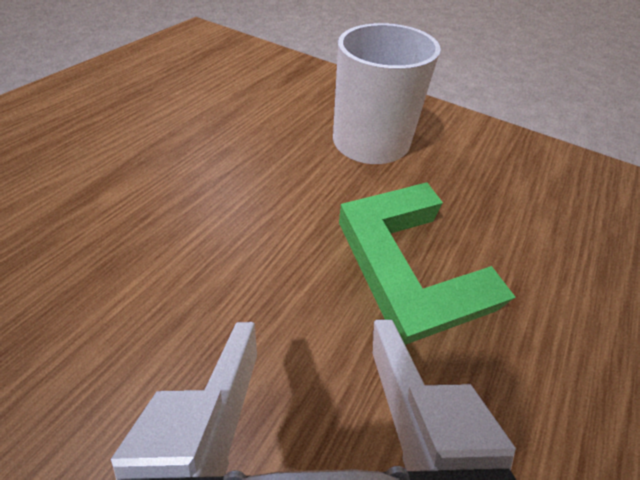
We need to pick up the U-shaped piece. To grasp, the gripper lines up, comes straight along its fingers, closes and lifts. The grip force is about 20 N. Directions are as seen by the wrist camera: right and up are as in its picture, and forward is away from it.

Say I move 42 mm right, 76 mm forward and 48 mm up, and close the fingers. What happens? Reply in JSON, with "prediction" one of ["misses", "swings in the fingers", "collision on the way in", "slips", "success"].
{"prediction": "success"}

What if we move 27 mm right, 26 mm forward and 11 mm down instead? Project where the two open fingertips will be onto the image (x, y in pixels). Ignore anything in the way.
(316, 344) and (414, 342)

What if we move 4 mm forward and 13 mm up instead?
(258, 308) and (371, 307)

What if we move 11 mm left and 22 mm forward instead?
(245, 325) and (345, 323)

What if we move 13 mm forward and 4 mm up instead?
(261, 321) and (368, 320)

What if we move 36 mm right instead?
(334, 339) and (450, 337)

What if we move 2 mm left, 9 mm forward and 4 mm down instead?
(255, 341) and (364, 339)

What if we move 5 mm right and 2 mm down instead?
(268, 344) and (384, 342)
